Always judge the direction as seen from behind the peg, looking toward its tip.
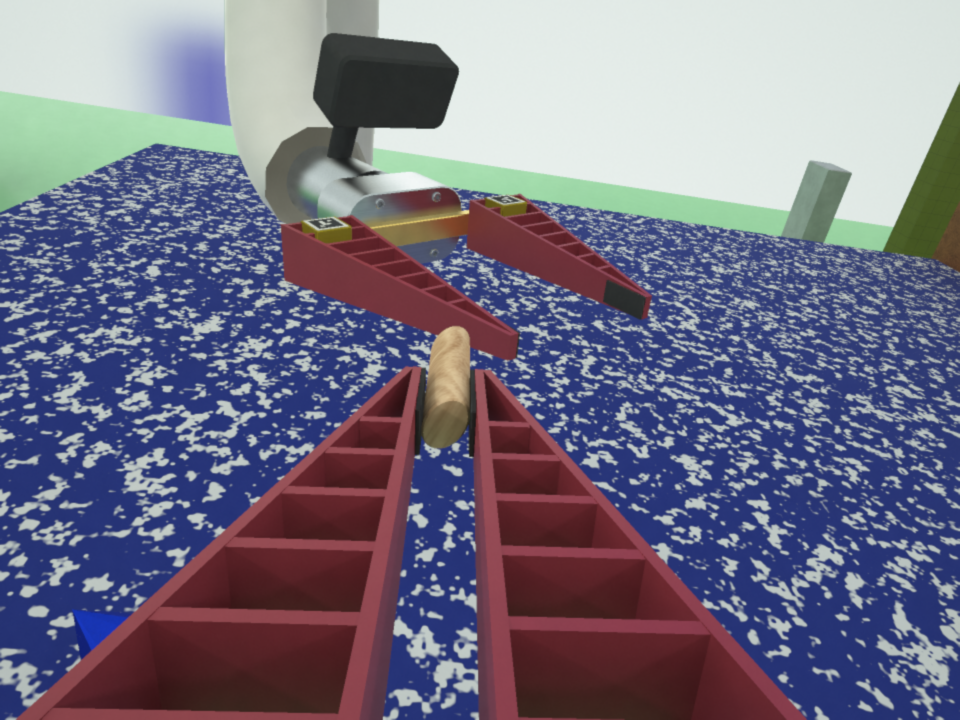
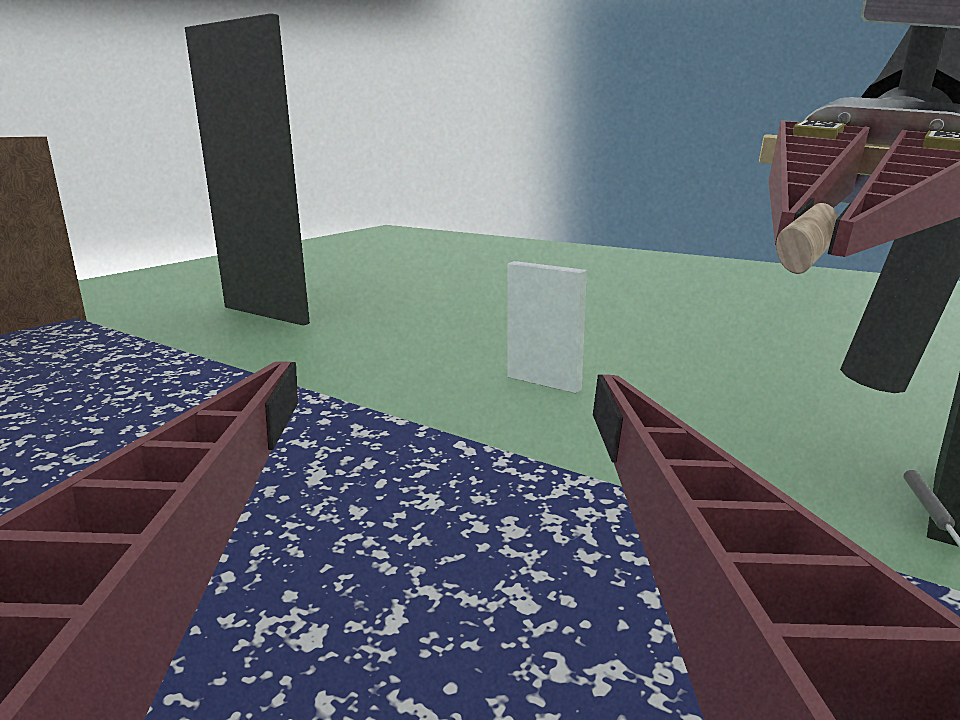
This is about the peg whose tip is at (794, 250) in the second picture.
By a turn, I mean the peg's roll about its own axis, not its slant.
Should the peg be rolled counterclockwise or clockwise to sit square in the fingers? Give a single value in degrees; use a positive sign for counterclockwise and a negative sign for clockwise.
27
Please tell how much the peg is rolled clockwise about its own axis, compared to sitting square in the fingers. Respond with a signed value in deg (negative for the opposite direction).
27
